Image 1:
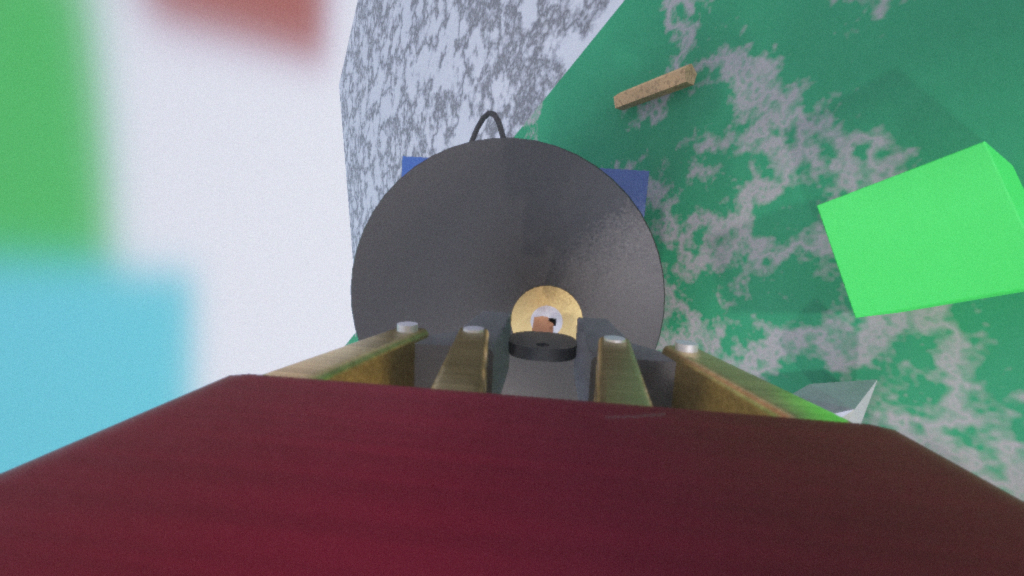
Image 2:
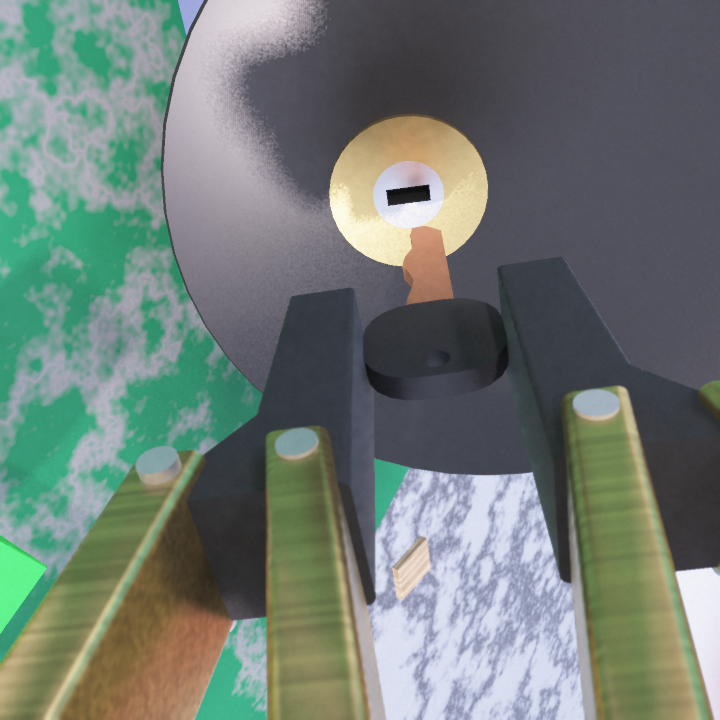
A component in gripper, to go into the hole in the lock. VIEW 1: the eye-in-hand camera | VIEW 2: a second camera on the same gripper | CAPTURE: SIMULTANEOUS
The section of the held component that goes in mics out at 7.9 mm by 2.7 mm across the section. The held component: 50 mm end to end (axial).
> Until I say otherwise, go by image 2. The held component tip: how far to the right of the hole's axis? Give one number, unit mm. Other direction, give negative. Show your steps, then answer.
Tip at [419, 233], hole at [408, 195]
Gap along the axis ≈ 11.8 mm
Pushed straight in, it lands at [416, 208]
Its miss has a component of 6.4 px to the right
Scale that way ≈ 5.08 px/mm
Offset = 6.4 / 5.08 = 1.3 mm
Answer: 1.3
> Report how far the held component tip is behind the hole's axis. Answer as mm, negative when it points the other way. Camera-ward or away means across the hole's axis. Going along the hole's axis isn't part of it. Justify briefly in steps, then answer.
Tip at [419, 233], hole at [408, 195]
Gap along the axis ≈ 11.8 mm
Pushed straight in, it lands at [416, 208]
Its miss has a component of 14.6 px away from the viewer
Scale that way ≈ 4.76 px/mm
Offset = 14.6 / 4.76 = 3.1 mm
Answer: 3.1
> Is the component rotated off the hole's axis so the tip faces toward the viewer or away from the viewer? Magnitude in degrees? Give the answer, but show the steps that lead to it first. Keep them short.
Tip at [419, 233]
50 mm back along its center line: [439, 385]
If it were straight, that would be at [439, 385]
The difference has a component of 0.6 px toward the viewer
At about 6.02 px/mm, that's 0.6 / 6.02 = 0.1 mm
Its back end leans asin(0.1 / 50) = 0° that way
Answer: 0°
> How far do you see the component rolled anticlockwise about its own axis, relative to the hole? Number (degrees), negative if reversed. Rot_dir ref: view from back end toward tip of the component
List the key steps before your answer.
Across its tip, its midline runs from [413, 234] to [425, 232]
Matched to the hole, that would run from [413, 234] to [426, 232]
So it's rolled about 1° anticlockwise
Answer: 1
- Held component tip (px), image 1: [544, 319]
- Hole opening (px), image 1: [546, 321]
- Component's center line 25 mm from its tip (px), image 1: [543, 333]
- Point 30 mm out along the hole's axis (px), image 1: [546, 338]
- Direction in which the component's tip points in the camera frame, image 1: [0.09, -0.12, 0.99]
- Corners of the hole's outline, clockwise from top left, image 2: [386, 189], [429, 184], [430, 200], [388, 205]
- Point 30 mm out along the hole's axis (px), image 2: [416, 263]
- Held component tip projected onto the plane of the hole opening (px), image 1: [544, 314]
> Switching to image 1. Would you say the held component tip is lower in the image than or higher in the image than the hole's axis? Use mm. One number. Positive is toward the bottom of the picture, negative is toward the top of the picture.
-3.1
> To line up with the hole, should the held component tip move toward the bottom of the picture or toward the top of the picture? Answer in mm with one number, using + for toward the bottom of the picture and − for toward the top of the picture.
3.1
